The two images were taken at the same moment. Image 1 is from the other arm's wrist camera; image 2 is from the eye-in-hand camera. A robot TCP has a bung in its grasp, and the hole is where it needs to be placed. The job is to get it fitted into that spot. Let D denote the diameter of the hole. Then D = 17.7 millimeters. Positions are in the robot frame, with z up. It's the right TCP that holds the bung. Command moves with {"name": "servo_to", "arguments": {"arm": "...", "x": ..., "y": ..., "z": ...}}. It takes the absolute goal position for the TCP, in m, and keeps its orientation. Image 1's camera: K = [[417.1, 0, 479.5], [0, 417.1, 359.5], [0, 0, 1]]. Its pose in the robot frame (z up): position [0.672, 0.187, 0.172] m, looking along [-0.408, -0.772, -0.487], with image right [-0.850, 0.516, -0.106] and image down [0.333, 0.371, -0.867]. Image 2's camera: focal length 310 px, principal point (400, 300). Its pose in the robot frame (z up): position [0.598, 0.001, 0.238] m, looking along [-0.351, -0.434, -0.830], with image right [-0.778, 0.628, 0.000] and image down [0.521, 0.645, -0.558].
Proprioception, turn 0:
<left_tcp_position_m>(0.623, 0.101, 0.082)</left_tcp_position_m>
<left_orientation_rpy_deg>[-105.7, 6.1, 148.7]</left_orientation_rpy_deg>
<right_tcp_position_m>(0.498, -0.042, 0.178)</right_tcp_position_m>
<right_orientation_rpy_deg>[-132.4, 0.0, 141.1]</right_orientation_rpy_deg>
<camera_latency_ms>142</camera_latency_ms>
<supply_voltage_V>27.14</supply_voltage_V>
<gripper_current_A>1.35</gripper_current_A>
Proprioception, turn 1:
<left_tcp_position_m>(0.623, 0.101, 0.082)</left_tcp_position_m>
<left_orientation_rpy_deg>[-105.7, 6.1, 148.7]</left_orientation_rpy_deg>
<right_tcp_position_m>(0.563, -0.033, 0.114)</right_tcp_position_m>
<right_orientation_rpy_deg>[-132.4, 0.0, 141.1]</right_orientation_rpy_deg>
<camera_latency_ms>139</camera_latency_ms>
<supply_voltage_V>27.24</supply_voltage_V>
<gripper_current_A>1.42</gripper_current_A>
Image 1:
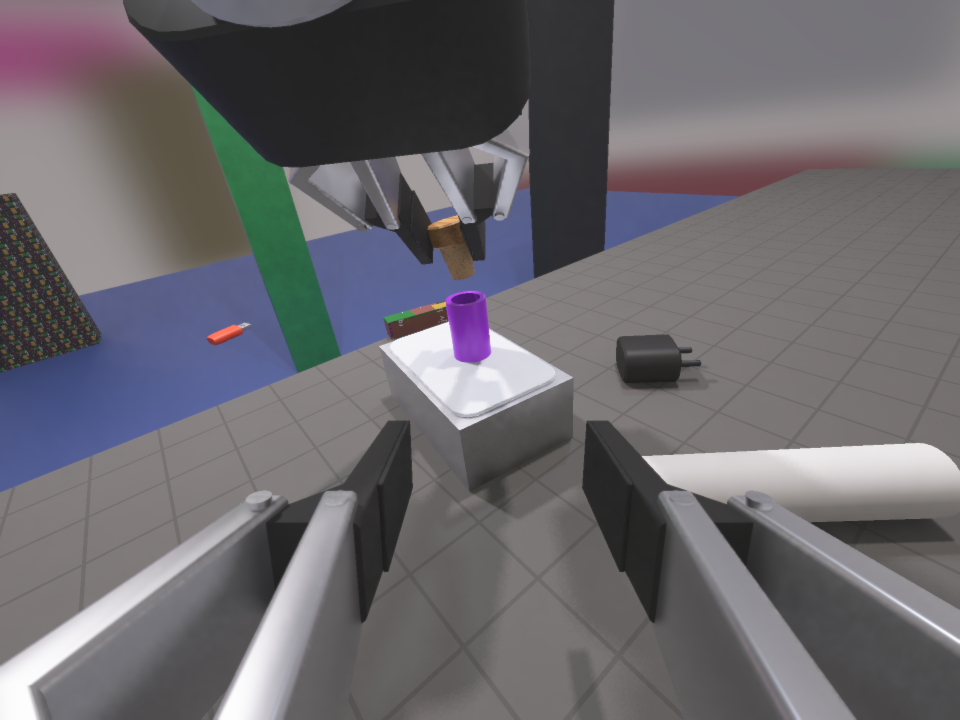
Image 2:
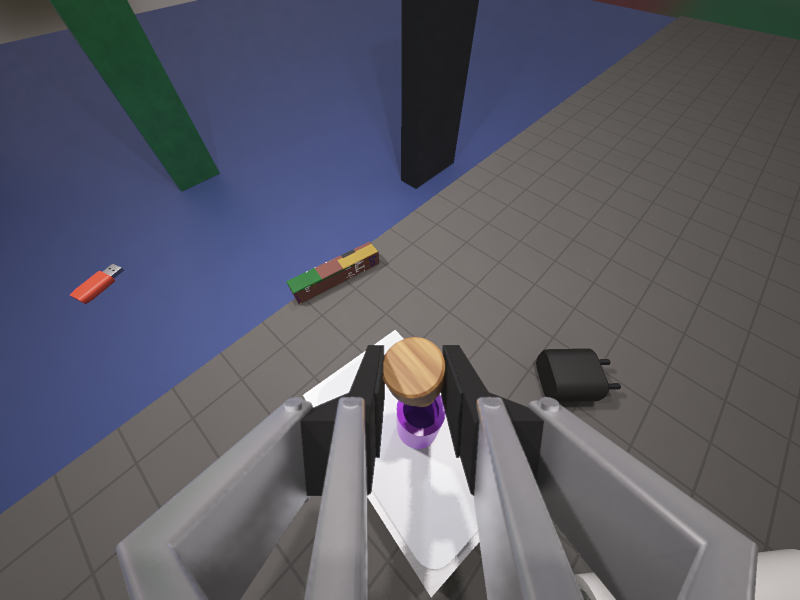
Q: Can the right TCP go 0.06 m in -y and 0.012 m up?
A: {"name": "servo_to", "arguments": {"arm": "right", "x": 0.563, "y": -0.093, "z": 0.126}}

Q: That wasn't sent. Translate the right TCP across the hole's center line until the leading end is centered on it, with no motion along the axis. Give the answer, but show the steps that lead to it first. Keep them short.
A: Now at (0.563, -0.033, 0.114)
Move by (0.003, 0.004, 0.000)
x: 0.563 + 0.003 = 0.566
y: -0.033 + 0.004 = -0.029
z: 0.114 + 0.000 = 0.114
Final answer: {"name": "servo_to", "arguments": {"arm": "right", "x": 0.566, "y": -0.029, "z": 0.114}}

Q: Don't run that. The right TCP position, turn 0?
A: (0.498, -0.042, 0.178)
